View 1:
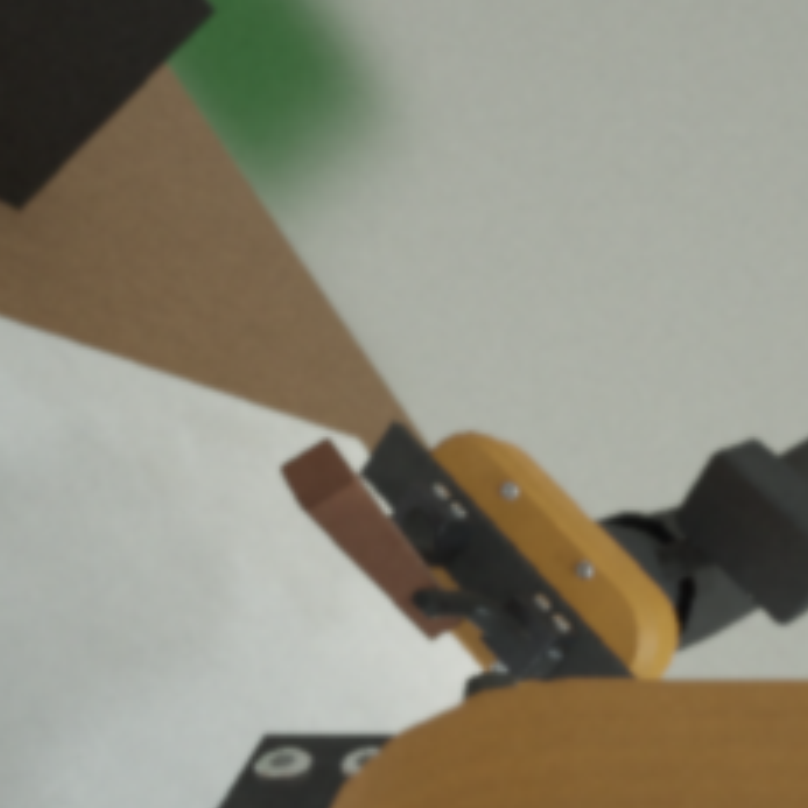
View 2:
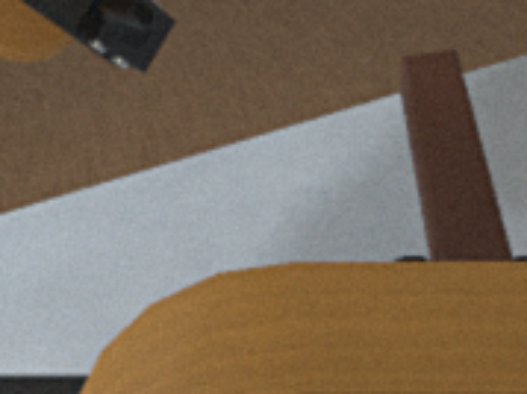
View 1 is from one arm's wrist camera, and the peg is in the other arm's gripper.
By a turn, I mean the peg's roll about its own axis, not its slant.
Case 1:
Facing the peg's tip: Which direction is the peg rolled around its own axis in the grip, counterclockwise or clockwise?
Clockwise
